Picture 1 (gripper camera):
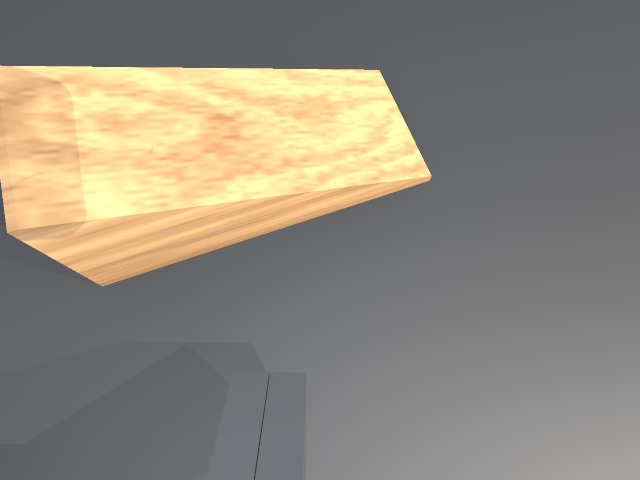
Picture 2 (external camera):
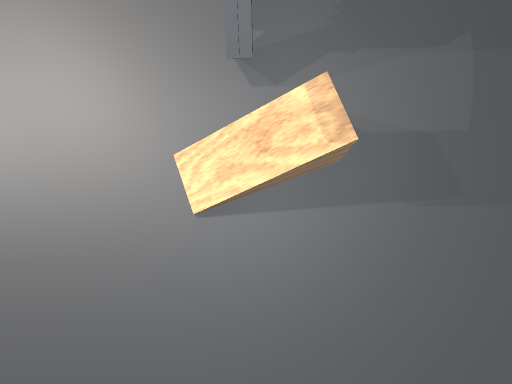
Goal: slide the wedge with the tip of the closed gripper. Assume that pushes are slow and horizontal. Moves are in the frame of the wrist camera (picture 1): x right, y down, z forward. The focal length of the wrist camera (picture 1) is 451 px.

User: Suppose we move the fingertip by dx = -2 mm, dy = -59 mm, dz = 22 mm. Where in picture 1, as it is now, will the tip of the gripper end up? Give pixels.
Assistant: (271, 166)

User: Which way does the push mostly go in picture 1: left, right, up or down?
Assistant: up

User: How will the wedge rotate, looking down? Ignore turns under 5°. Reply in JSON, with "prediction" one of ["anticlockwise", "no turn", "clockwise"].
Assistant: {"prediction": "anticlockwise"}
